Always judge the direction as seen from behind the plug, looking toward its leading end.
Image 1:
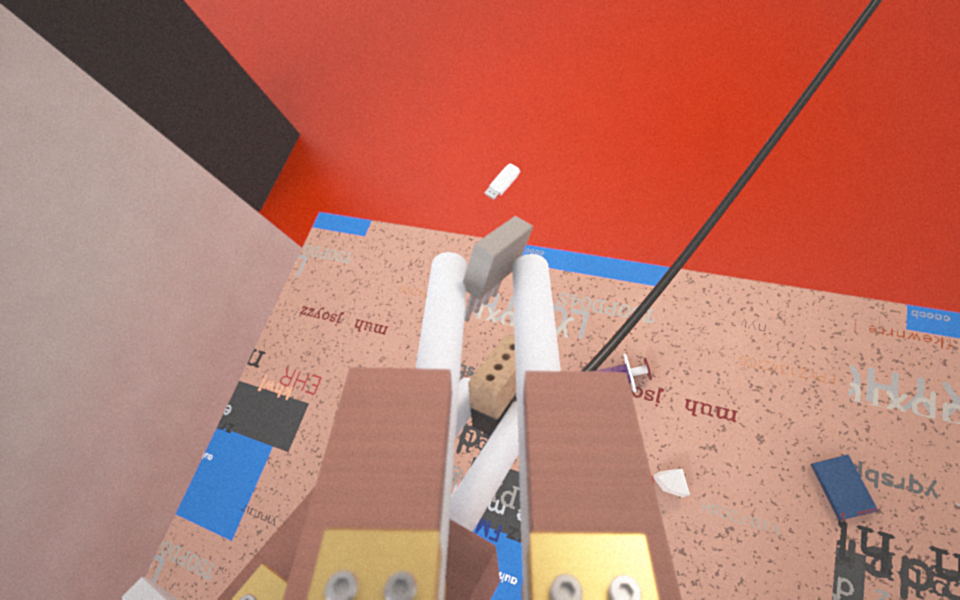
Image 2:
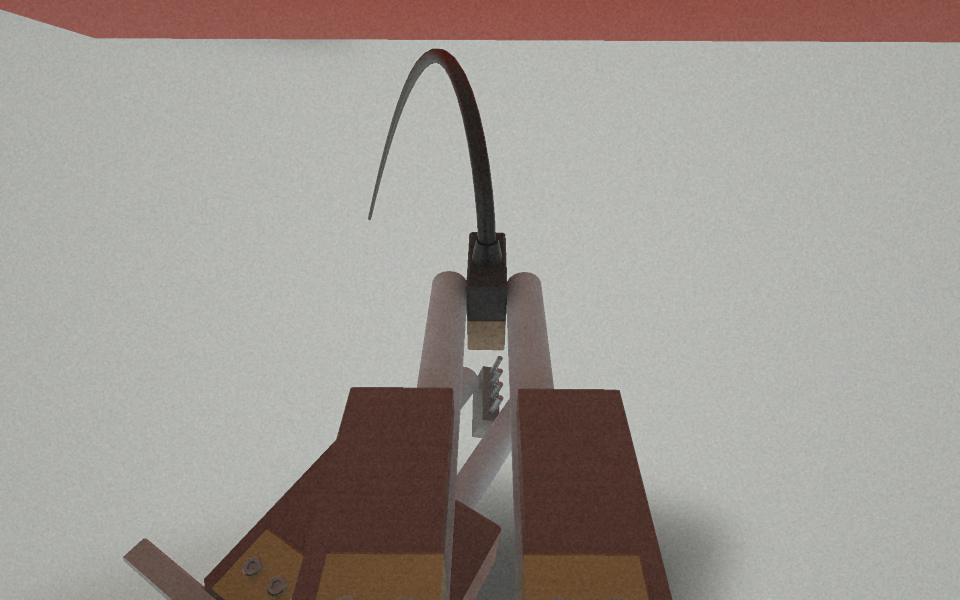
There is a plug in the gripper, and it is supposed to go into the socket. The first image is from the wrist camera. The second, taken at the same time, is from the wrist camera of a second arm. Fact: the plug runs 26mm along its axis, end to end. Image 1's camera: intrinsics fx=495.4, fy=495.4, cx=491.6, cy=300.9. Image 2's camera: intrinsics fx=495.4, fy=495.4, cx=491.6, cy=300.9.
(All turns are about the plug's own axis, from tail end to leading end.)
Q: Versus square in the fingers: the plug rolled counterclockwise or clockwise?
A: clockwise
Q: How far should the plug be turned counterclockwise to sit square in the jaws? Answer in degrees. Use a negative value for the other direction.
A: 31
